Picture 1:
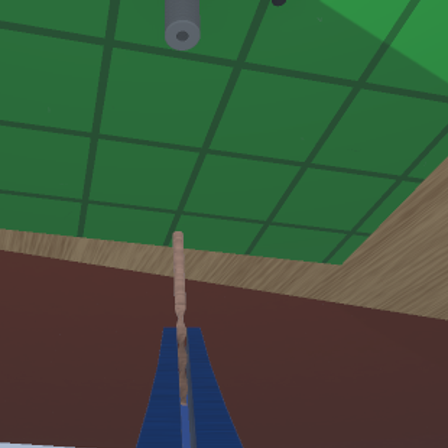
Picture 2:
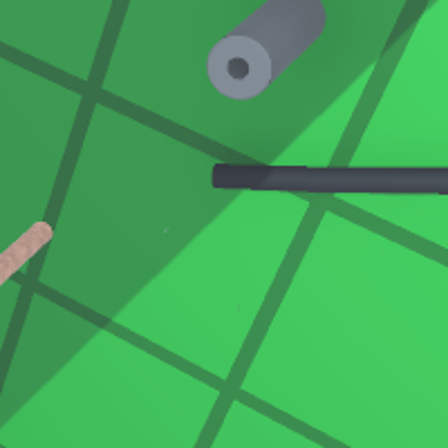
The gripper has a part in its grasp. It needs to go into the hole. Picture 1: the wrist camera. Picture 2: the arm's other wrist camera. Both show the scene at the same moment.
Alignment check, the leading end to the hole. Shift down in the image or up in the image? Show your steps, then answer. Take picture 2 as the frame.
Leading end at (43, 230), hole at (237, 68)
Gap along the axis ≈ 76.5 mm
Pushed straight in, it lands at (240, 56)
Its miss has a component of 13.0 px up in the image
Scale that way ≈ 5.35 px/mm
Offset = 13.0 / 5.35 = 2.4 mm
Answer: Down
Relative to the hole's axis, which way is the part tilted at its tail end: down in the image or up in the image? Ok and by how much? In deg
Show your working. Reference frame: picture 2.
Leading end at (43, 230)
10 mm back along its center line: (9, 261)
If it were straight, that would be at (9, 260)
The difference has a component of 1.1 px down in the image
At about 6.44 px/mm, that's 1.1 / 6.44 = 0.2 mm
Its tail end leans asin(0.2 / 10) = 1° that way, so its leading end points up in the image
Answer: Down, 1°
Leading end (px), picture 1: (177, 233)
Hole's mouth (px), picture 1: (182, 36)
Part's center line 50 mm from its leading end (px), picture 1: (183, 400)
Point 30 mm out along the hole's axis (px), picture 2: (172, 127)
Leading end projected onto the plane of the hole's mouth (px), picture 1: (175, 36)
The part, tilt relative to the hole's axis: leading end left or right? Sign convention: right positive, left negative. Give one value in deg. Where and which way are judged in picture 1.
-1
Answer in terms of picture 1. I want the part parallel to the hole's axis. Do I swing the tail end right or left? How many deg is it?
Left, 1°
